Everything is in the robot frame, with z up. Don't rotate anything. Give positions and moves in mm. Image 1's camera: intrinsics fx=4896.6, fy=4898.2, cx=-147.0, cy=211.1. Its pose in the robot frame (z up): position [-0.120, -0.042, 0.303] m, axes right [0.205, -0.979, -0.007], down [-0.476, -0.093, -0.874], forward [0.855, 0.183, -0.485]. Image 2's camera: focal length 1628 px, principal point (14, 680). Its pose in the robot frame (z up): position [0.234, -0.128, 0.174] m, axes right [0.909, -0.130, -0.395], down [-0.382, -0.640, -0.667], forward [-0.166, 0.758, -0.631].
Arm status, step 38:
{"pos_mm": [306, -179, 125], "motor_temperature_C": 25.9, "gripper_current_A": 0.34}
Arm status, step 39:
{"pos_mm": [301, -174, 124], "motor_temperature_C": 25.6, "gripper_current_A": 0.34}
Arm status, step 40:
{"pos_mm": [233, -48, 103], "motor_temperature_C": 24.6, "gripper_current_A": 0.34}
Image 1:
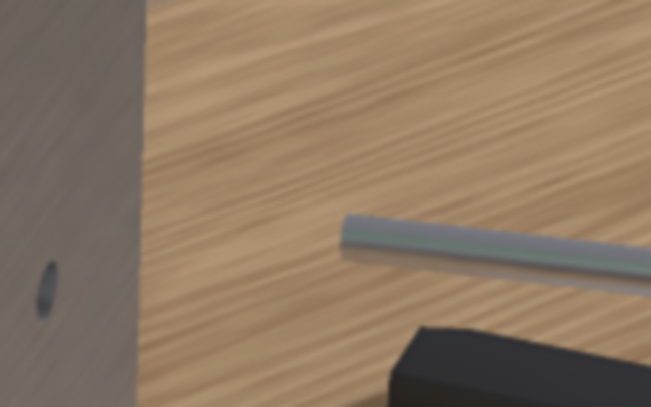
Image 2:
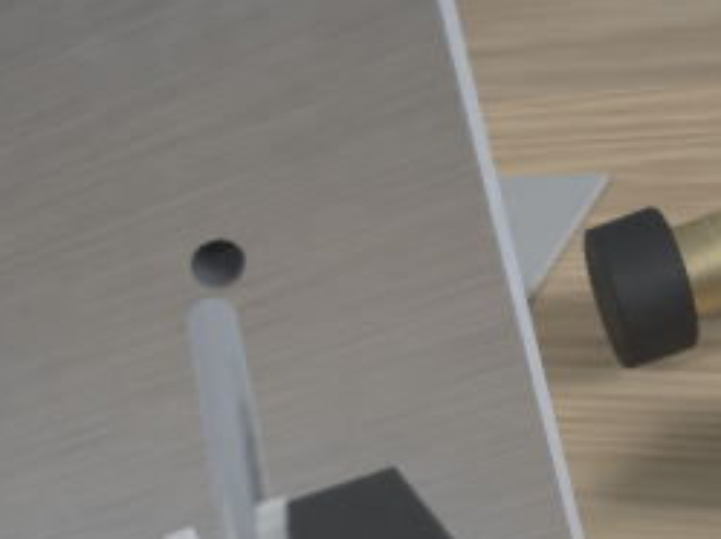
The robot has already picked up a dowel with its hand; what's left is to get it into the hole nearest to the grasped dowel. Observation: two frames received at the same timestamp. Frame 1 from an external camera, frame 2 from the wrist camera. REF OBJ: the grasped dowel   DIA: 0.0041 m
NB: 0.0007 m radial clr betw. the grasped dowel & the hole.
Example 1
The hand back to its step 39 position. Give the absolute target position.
[301, -174, 124]

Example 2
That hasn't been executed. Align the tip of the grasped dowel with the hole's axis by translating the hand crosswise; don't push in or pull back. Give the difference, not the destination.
[-1, 0, -10]
